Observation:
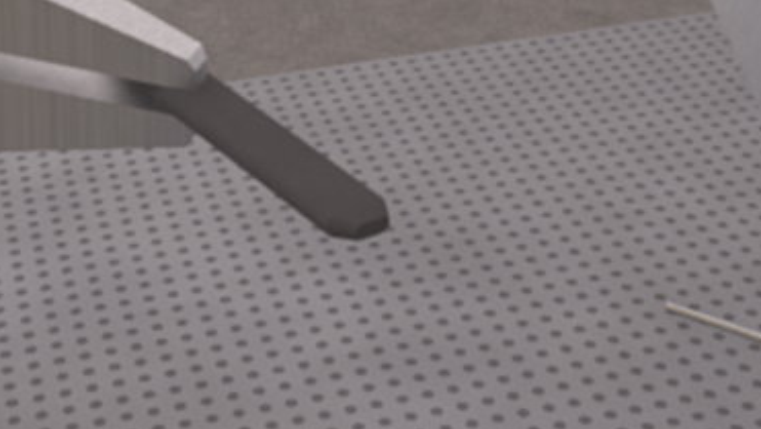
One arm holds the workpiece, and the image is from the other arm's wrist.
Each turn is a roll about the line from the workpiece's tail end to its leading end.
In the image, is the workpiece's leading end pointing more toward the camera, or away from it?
toward
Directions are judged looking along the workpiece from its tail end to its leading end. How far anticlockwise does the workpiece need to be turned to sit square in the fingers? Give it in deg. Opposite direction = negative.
-8
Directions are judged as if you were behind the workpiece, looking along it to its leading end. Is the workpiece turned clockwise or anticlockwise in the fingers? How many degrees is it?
8° anticlockwise
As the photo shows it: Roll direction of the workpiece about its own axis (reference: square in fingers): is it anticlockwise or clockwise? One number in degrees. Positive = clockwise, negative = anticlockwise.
8
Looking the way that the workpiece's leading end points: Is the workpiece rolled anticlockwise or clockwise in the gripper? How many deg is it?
8° anticlockwise
